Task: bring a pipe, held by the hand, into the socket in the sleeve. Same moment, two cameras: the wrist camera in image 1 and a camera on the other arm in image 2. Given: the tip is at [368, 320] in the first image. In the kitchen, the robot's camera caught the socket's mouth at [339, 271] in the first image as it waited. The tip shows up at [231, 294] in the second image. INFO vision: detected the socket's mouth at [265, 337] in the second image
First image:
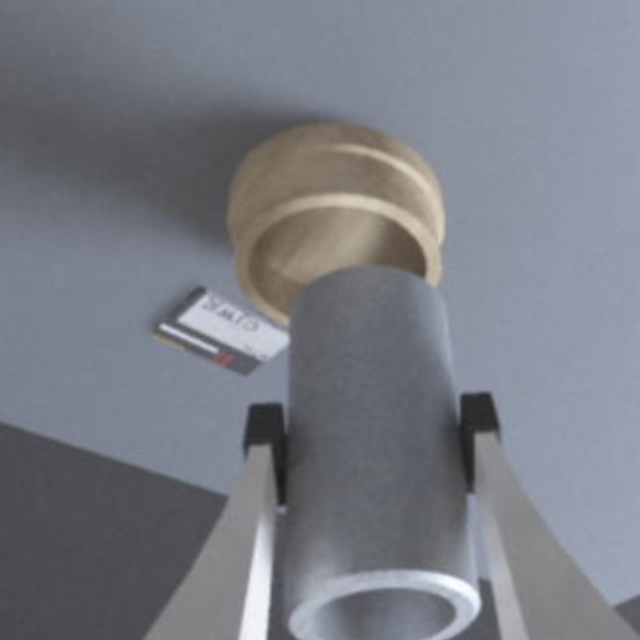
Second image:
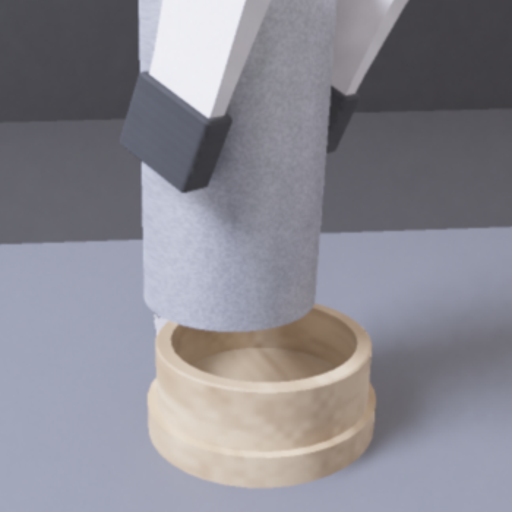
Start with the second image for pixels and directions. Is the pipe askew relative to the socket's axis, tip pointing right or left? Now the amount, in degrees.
Left, 1°
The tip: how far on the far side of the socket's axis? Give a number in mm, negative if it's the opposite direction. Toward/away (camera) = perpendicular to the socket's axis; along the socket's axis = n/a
-2
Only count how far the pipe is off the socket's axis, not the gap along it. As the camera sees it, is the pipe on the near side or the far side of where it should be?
the near side
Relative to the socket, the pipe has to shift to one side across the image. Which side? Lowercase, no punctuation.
right
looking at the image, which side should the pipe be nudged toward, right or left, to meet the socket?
right
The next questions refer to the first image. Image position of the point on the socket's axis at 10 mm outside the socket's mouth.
[340, 303]
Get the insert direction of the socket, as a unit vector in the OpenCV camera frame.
[-0.11, -0.81, 0.57]
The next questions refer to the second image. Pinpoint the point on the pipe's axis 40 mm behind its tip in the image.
[236, 110]
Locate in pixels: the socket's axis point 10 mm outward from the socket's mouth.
[266, 296]
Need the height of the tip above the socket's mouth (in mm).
11 mm
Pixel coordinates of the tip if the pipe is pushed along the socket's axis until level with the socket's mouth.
[230, 341]
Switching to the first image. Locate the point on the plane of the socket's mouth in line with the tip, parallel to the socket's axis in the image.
[366, 284]
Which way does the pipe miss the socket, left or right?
right
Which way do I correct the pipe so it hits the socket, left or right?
left
